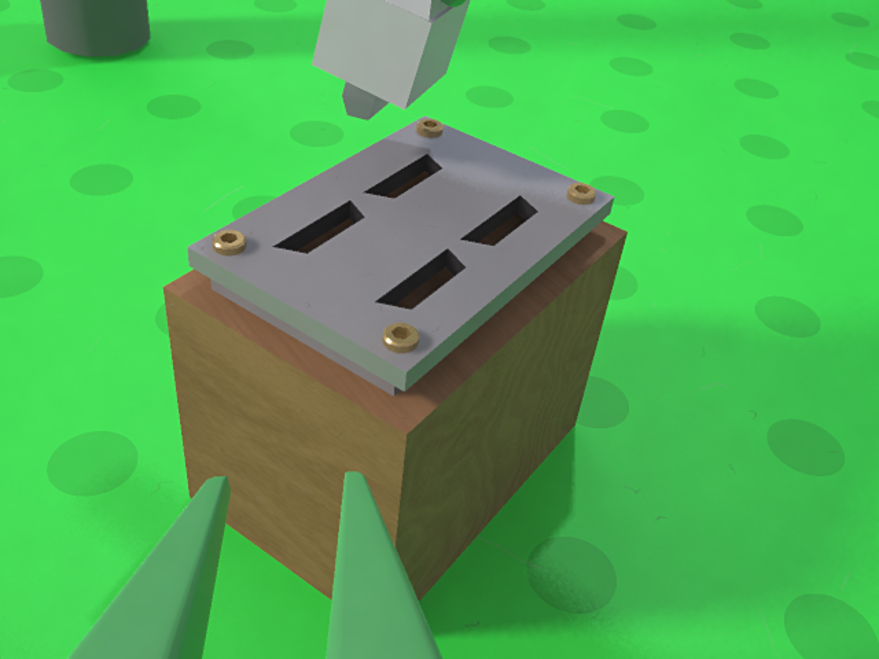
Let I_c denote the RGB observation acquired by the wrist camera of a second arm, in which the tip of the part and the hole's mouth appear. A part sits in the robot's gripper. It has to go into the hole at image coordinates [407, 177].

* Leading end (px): (370, 107)
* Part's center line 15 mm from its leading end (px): (388, 45)
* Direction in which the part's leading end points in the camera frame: [-0.30, 0.72, 0.63]
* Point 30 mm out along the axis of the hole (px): (418, 44)
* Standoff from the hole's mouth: 9.0 mm
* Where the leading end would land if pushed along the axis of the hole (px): (369, 143)

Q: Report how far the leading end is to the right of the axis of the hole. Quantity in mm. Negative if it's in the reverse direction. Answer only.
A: -9.0

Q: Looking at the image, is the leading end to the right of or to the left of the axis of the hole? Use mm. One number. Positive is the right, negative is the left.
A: -9.0

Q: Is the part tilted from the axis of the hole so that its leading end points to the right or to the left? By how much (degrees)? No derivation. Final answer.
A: 12 degrees left

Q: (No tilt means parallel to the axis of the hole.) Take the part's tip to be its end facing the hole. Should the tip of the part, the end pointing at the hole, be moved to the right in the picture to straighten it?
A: Yes

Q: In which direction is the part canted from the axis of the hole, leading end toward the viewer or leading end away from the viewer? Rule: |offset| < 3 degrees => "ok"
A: ok

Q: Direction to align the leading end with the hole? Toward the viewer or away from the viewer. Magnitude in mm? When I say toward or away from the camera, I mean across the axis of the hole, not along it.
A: 13.6 mm toward

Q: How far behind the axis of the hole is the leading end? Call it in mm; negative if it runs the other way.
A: 13.6

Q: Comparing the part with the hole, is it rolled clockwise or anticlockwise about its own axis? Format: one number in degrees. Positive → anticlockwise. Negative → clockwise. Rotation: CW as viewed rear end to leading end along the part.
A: 14

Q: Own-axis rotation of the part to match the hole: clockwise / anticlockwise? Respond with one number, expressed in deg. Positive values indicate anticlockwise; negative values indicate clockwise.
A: -14
